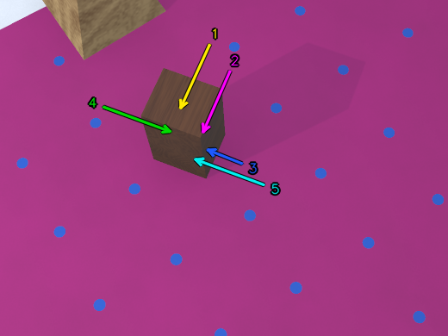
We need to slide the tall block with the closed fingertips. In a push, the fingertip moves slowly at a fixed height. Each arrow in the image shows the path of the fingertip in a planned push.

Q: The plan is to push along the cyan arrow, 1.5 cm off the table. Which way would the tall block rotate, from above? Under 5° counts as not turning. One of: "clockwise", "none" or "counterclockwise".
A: clockwise
